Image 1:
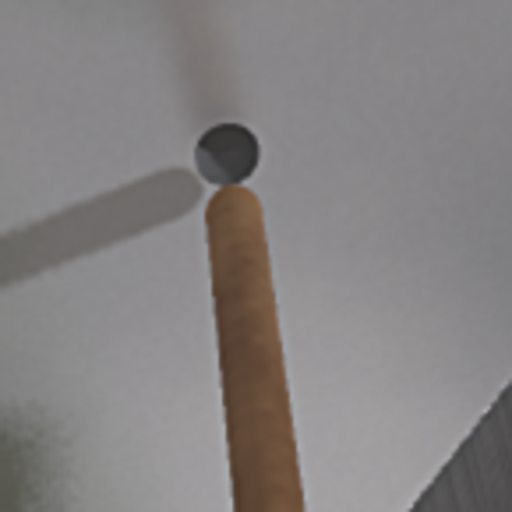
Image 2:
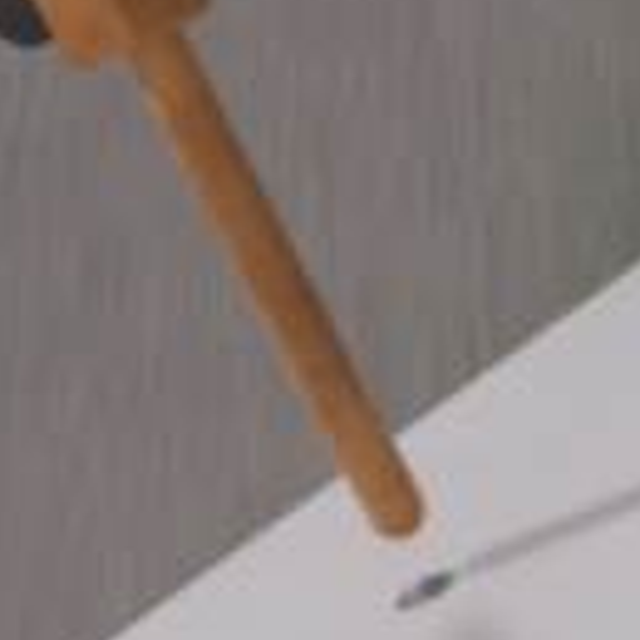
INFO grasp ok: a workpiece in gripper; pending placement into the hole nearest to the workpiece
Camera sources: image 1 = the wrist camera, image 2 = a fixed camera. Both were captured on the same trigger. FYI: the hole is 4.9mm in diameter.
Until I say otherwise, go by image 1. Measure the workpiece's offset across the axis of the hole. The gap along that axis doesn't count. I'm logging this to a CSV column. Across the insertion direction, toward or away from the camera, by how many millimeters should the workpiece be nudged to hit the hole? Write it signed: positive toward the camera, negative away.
1
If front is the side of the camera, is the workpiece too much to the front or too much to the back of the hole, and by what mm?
Too much to the back, 1 mm.
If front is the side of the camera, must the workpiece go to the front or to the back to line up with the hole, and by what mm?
To the front, 1 mm.
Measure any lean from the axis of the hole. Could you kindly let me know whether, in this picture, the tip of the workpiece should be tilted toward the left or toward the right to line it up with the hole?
The tip should be tilted toward the left.
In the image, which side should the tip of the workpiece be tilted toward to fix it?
Left
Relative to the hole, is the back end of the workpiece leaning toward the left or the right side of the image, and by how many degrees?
Toward the left side, 2.0 degrees
